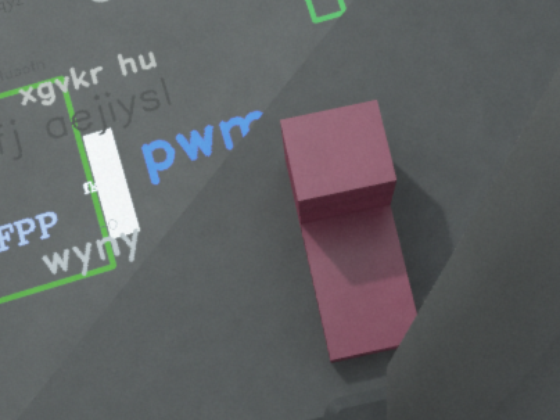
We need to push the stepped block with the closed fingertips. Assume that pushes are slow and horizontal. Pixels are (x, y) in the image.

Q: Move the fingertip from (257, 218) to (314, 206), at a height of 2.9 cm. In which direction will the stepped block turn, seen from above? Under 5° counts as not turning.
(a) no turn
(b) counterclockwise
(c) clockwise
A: a
